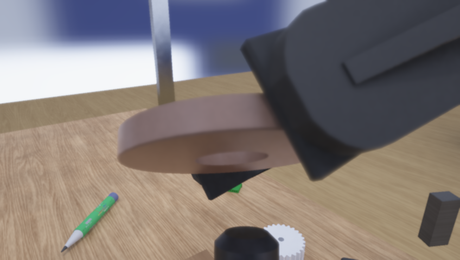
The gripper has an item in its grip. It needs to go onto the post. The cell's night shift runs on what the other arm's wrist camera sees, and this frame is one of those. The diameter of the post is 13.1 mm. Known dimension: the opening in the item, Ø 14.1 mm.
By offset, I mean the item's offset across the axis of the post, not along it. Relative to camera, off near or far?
Near
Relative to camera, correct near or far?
Far
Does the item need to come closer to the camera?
No.
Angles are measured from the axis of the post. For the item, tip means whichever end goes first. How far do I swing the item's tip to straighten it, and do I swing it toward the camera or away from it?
12°, away from the camera
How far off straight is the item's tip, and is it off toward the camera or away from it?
12°, toward the camera
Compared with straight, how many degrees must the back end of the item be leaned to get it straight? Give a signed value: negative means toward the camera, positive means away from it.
-12°
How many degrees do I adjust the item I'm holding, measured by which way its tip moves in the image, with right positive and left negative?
-5°
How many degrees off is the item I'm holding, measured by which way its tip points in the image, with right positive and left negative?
5°
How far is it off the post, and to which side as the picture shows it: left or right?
3 mm to the left
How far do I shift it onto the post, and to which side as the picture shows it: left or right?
3 mm to the right
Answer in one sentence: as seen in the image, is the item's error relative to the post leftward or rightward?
Its error is leftward.
